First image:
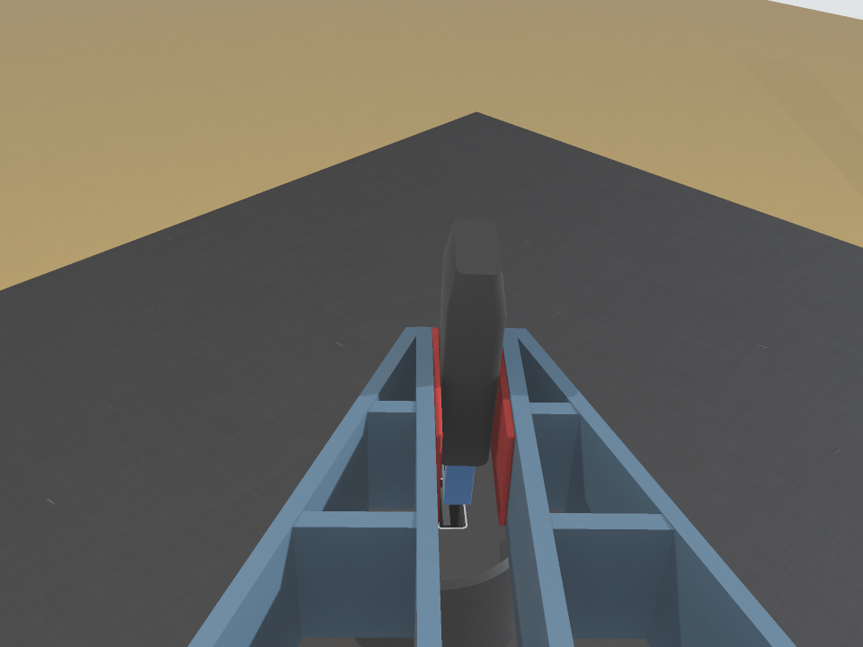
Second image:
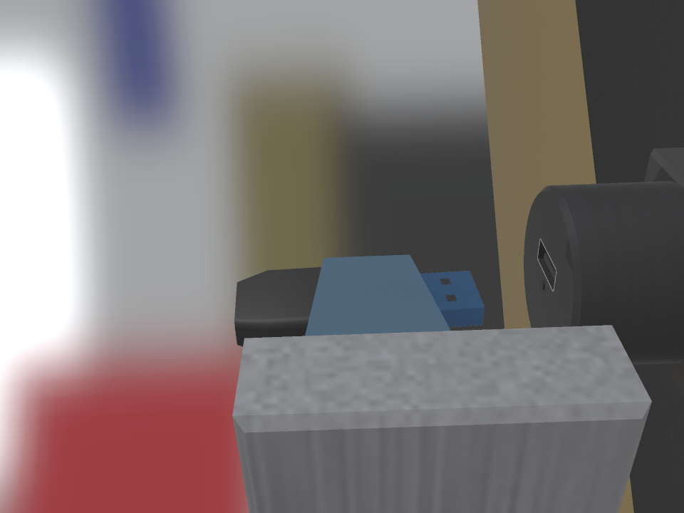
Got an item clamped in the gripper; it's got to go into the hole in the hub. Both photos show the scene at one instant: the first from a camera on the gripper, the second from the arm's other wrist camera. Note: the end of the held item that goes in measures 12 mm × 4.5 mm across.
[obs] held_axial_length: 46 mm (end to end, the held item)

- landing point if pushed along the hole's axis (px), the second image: (560, 294)
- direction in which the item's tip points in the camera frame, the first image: [-0.04, 0.79, 0.61]
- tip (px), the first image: (455, 477)
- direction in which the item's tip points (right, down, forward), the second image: [1.00, -0.06, 0.06]
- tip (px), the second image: (476, 297)
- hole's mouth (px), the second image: (546, 264)
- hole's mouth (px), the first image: (450, 502)
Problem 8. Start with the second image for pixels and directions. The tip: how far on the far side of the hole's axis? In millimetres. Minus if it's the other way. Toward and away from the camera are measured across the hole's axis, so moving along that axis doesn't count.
-8
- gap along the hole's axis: 16 mm
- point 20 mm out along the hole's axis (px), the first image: (454, 421)
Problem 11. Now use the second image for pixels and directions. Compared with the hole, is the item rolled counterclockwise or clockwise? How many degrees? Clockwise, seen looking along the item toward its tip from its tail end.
clockwise, 2°
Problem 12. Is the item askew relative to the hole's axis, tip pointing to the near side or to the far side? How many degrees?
far side, 4°
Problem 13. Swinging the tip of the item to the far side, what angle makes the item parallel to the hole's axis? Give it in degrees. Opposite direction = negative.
-4
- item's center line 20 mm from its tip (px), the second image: (374, 303)
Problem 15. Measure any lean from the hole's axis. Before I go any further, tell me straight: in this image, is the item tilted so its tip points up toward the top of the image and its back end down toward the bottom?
Yes
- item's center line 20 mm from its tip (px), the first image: (463, 389)
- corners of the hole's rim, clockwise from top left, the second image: (540, 239), (556, 271), (553, 291), (537, 258)
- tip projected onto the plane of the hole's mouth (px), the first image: (452, 544)
